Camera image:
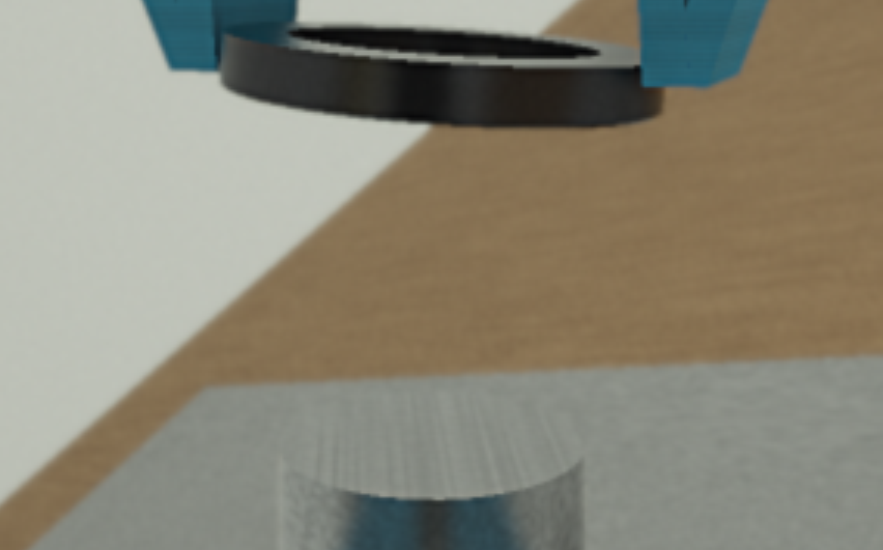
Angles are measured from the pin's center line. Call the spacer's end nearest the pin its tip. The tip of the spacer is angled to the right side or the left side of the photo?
It is angled to the left side.
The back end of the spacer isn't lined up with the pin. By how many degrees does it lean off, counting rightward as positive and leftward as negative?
+4°
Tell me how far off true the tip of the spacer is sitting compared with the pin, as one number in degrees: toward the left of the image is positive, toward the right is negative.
4°
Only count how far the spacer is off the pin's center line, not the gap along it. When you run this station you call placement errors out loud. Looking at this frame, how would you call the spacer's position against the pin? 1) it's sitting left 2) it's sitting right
2
